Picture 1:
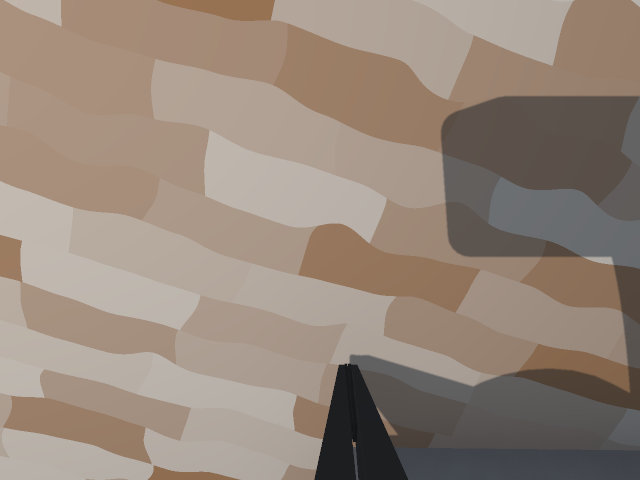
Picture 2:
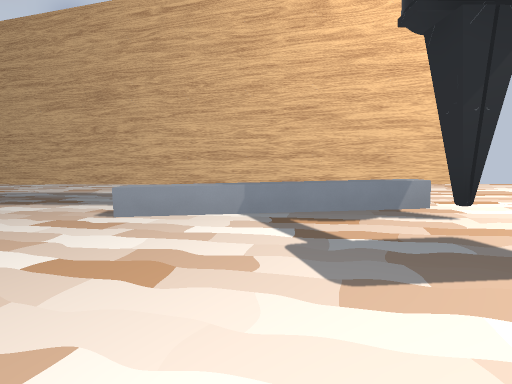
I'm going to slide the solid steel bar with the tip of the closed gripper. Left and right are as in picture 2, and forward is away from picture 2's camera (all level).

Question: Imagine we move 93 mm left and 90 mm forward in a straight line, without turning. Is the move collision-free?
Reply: No
